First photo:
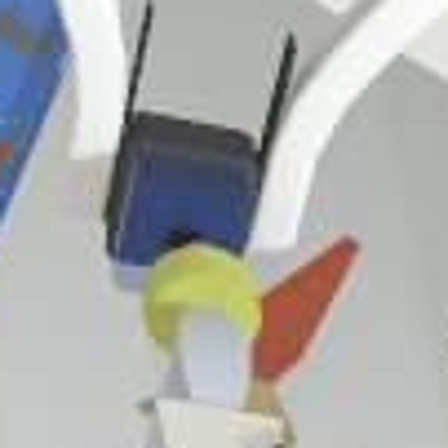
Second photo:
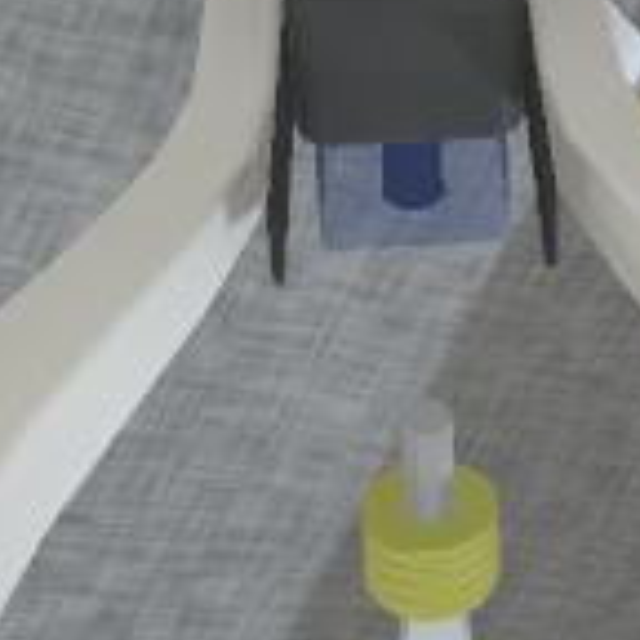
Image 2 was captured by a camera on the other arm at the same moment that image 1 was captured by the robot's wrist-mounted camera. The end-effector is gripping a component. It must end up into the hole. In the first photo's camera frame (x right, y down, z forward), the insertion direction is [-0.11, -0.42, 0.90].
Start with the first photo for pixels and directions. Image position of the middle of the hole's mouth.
(182, 246)
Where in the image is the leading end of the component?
(198, 260)
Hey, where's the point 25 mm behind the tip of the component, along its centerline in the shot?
(204, 334)
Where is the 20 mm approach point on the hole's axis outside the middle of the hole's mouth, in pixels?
(184, 305)
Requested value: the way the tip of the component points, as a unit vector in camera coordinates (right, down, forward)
[-0.13, -0.35, 0.93]
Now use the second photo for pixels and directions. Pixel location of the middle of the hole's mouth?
(413, 189)
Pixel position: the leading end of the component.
(426, 416)
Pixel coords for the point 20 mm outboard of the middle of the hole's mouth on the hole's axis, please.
(421, 346)
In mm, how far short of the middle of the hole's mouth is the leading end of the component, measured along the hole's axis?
21.8 mm
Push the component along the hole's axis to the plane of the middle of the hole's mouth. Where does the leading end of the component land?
(418, 240)
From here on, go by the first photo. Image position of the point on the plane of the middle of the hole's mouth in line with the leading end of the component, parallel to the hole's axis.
(195, 198)
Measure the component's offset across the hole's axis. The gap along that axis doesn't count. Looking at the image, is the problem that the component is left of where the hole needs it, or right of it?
It's right of it.
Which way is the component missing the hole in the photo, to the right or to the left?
It's missing it to the right.
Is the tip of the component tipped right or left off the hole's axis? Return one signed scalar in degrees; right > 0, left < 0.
-1
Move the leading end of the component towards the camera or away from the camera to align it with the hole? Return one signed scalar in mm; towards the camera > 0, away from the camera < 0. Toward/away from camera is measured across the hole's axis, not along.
-7.5
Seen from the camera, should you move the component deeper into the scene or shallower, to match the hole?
Deeper
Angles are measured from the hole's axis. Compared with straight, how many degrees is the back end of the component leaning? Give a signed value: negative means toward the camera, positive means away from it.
-4°
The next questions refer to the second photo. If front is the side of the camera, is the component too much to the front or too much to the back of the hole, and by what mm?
Too much to the front, 7.8 mm.
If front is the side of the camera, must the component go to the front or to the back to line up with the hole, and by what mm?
To the back, 7.8 mm.
